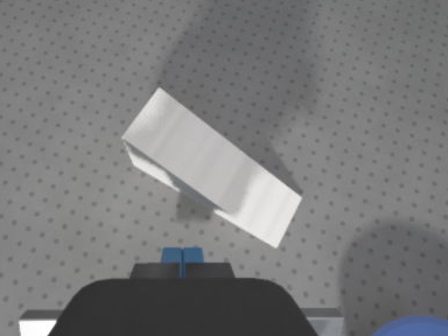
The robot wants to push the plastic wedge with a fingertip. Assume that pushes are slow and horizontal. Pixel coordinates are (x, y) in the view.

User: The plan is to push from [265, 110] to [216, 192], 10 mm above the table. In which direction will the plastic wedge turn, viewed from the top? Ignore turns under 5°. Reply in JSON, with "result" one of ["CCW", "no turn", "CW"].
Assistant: {"result": "CW"}
